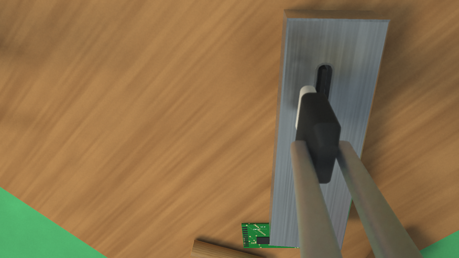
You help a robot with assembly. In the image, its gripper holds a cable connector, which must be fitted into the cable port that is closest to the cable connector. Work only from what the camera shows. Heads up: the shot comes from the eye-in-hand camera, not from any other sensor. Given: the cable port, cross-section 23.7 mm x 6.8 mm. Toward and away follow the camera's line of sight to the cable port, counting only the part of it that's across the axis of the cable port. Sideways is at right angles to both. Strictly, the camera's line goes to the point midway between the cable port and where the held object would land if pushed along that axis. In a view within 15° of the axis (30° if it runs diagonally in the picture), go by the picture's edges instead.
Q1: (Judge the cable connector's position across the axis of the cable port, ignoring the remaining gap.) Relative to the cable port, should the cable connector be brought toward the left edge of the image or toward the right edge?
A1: It should be brought toward the right edge.
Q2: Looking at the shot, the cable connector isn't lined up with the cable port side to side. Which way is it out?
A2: Left
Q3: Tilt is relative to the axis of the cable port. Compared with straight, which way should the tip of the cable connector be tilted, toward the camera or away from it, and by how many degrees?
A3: Away from the camera, 9°
